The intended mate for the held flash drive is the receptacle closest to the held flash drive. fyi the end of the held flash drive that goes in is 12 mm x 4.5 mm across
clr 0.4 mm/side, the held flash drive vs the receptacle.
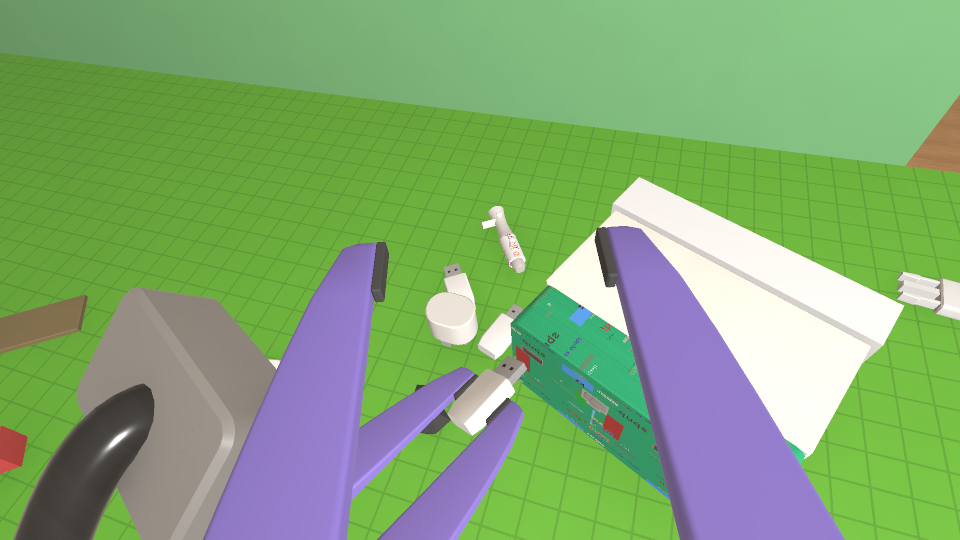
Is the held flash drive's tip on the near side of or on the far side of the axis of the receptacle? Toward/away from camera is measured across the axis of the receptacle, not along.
Near side
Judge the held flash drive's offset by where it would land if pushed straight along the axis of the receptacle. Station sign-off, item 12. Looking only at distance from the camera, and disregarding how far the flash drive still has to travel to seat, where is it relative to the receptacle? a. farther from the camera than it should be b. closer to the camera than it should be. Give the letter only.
b
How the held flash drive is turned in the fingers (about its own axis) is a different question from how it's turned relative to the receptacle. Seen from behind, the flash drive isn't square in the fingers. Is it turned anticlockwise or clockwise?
anticlockwise
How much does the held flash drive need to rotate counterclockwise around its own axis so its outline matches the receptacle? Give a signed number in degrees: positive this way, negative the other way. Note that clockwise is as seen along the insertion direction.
-28
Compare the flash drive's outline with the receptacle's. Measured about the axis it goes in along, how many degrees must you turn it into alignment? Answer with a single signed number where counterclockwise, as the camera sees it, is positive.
-28 degrees
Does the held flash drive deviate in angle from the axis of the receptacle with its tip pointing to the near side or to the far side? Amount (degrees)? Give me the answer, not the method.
Far side, 1°
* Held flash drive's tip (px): [517, 362]
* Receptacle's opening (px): [532, 355]
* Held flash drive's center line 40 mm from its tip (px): [459, 424]
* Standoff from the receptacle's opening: 11 mm
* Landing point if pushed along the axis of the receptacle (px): [531, 346]
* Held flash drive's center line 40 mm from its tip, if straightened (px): [459, 423]
